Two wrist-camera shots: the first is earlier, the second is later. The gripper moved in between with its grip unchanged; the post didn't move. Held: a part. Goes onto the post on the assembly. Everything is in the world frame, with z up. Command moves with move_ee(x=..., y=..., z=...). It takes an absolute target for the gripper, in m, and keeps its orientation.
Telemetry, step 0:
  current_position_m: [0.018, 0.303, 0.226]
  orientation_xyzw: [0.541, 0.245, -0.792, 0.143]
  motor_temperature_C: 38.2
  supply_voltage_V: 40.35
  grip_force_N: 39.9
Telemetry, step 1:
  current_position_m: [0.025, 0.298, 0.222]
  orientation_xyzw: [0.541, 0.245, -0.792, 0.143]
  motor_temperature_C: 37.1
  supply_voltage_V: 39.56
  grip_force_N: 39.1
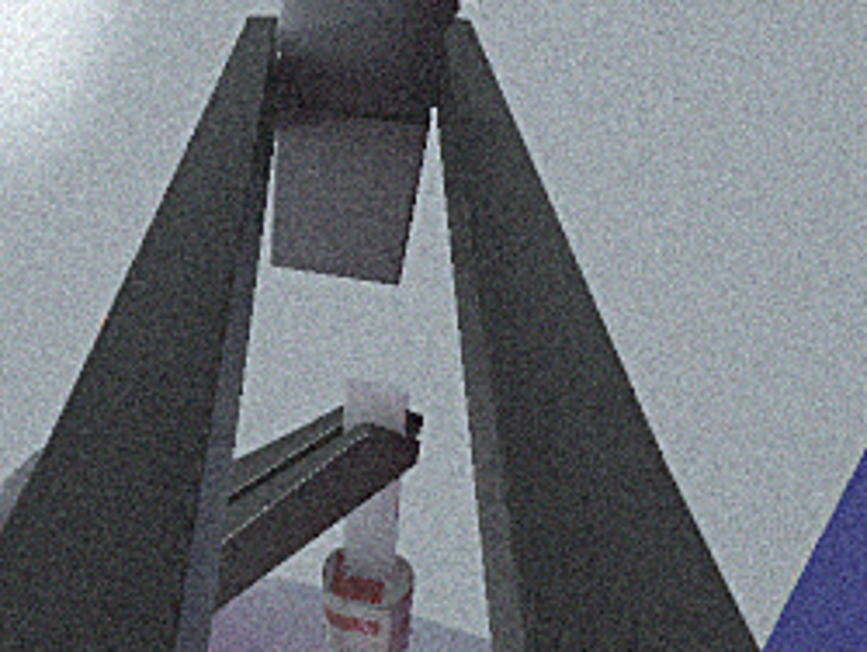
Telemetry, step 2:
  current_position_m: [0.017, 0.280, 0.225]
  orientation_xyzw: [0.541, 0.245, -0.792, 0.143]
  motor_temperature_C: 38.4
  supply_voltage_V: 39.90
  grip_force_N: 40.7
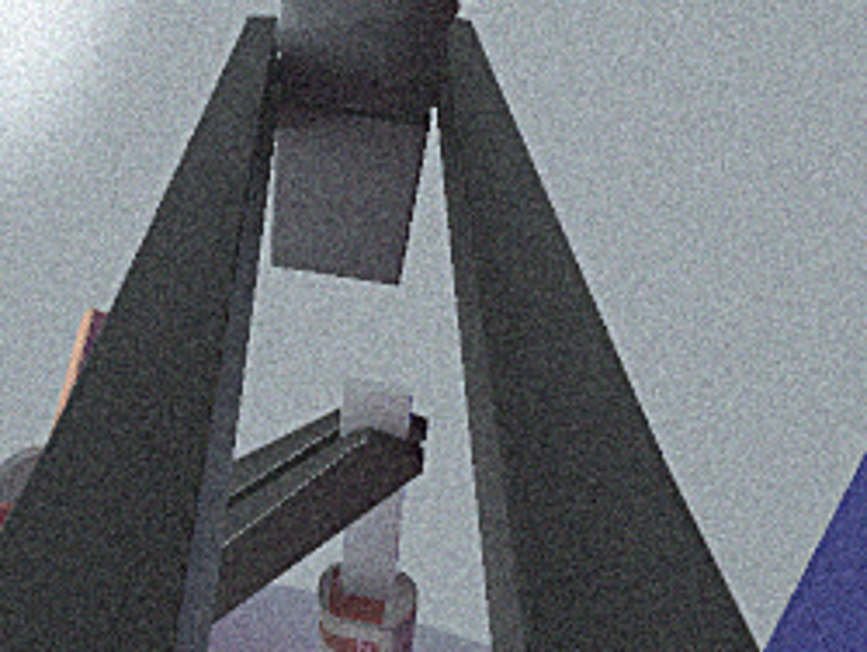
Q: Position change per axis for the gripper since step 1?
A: [-0.008, -0.018, 0.003]

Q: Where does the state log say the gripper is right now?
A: [0.017, 0.280, 0.225]

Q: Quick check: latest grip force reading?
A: 40.7 N
